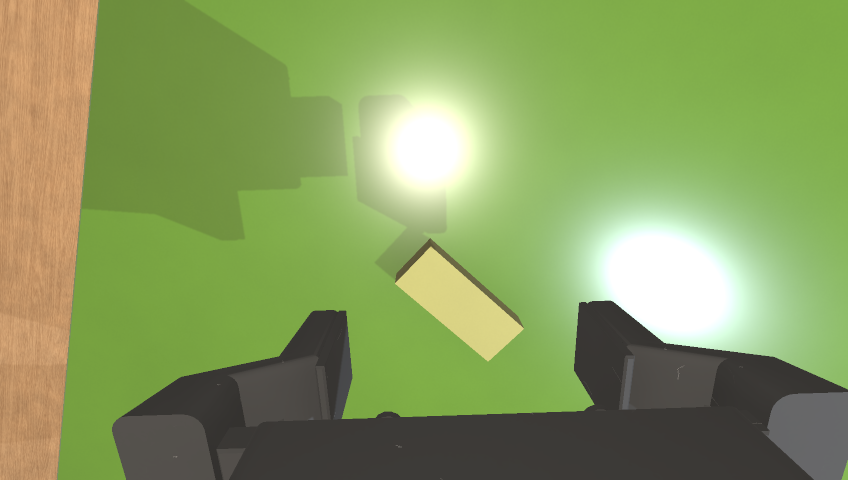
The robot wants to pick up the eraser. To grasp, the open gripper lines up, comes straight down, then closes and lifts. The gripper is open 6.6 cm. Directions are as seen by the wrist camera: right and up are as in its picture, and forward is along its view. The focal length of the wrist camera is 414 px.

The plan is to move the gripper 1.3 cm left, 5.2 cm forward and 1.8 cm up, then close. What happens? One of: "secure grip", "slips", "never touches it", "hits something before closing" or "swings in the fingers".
secure grip

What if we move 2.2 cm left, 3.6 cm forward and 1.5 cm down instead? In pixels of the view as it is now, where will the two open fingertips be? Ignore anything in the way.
(309, 359) and (482, 353)

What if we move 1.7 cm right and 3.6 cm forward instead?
(411, 320) and (585, 314)

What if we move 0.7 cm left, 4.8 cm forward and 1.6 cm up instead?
(354, 276) and (516, 270)

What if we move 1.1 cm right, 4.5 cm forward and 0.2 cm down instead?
(396, 320) and (561, 314)

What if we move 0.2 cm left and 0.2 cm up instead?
(342, 336) and (568, 328)

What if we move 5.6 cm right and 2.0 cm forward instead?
(526, 329) and (720, 323)
